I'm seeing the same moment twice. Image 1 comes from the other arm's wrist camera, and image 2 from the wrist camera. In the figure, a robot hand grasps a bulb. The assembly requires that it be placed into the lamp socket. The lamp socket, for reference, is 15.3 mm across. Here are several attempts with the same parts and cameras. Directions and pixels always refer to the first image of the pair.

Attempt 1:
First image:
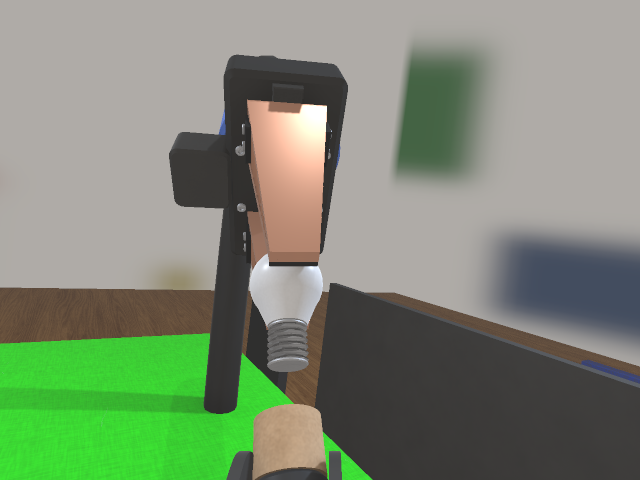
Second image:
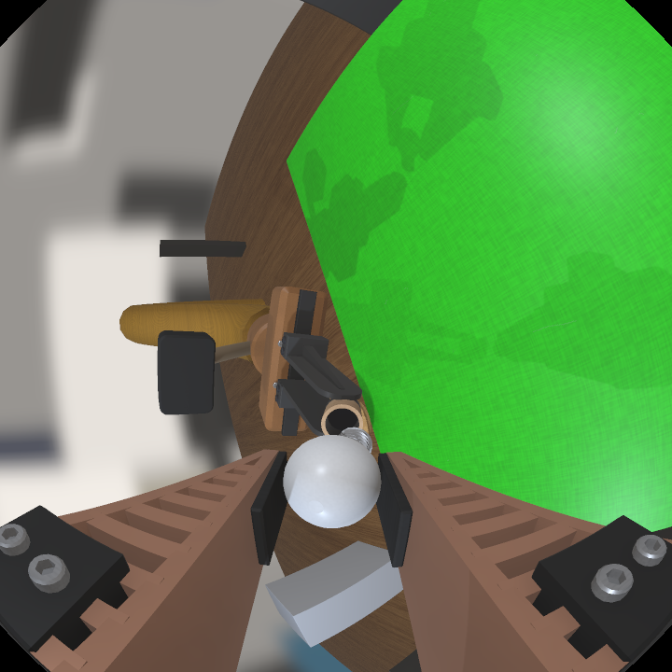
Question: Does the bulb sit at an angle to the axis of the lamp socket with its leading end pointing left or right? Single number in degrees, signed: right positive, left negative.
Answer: -2

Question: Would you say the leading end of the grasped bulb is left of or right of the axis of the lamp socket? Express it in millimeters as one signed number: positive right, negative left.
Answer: +0.9

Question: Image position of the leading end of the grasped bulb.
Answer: (288, 366)

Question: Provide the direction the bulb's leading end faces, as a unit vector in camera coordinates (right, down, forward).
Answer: [0.07, 0.81, -0.58]

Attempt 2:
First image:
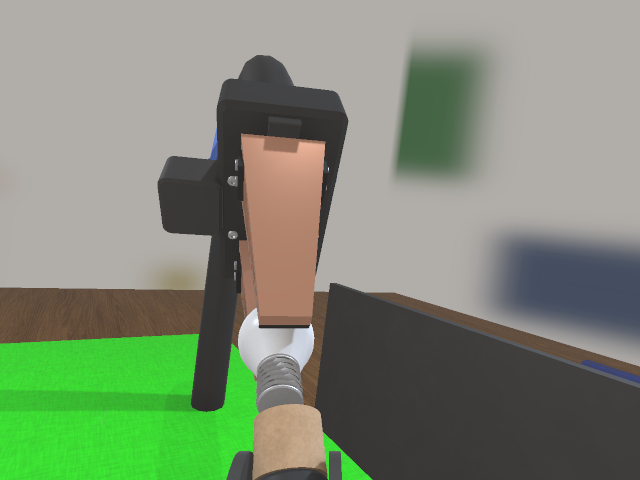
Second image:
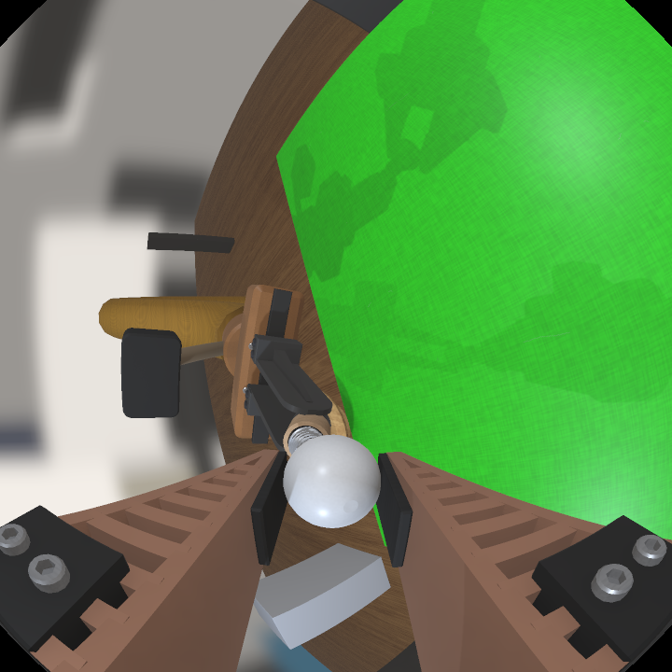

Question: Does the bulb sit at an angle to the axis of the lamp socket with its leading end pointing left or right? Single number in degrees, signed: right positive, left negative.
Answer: +1

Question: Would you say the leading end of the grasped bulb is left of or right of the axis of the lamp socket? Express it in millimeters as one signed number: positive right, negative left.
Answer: -1.9

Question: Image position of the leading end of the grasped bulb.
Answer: (280, 405)

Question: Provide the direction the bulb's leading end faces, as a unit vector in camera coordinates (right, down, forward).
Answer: [0.15, 0.37, -0.92]

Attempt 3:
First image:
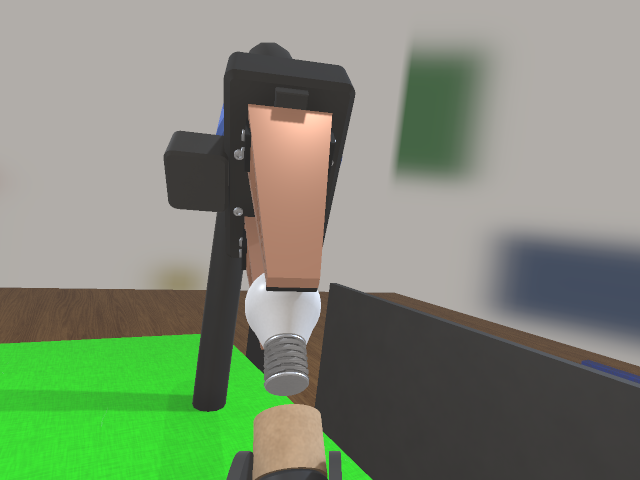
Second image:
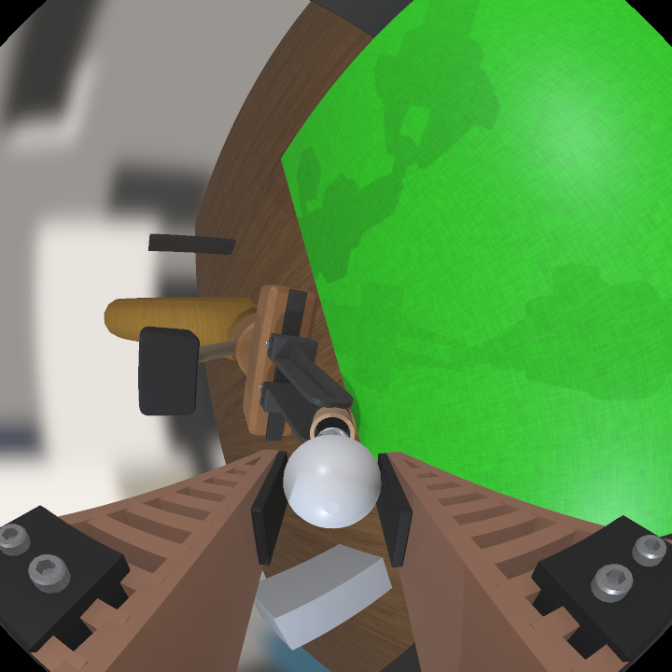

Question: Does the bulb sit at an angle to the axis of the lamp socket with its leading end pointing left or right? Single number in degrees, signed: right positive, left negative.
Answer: 0

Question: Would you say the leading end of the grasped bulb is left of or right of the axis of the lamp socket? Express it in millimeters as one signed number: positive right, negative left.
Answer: +0.2

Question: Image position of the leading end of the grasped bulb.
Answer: (286, 385)

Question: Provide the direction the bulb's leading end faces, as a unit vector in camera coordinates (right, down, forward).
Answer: [0.11, 0.66, -0.74]

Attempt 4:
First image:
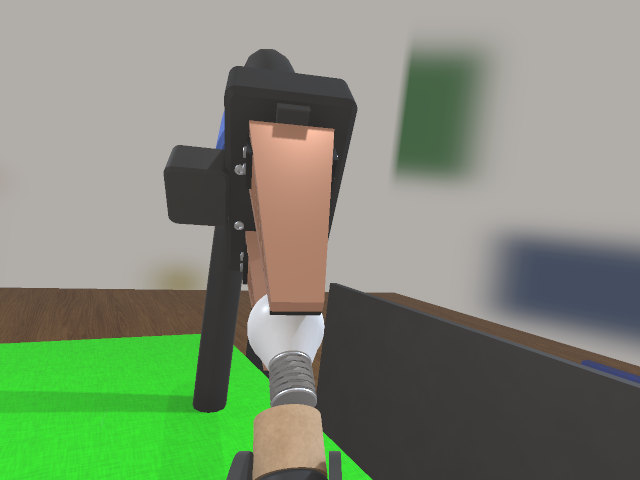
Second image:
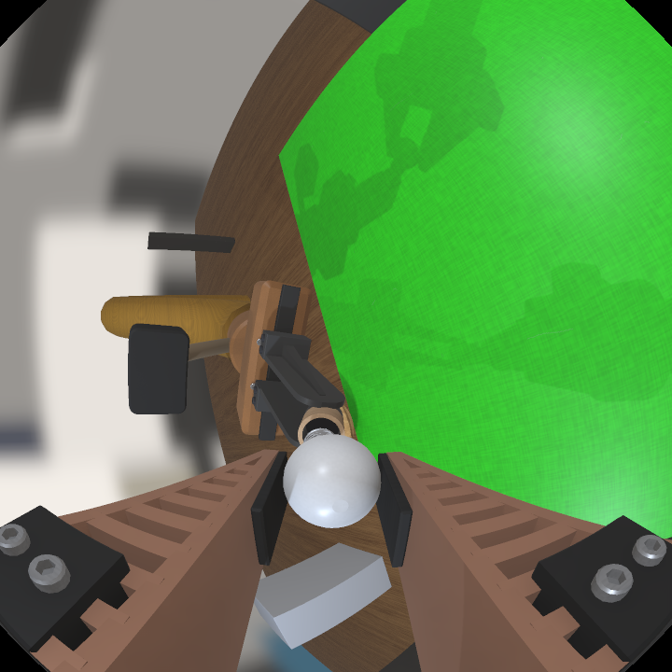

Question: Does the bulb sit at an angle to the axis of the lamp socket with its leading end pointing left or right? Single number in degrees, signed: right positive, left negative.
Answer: +2

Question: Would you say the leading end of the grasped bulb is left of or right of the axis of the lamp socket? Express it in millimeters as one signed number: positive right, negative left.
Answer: +2.1

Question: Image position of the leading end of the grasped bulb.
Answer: (294, 405)

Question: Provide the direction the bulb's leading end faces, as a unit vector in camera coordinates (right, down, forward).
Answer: [0.16, 0.54, -0.83]
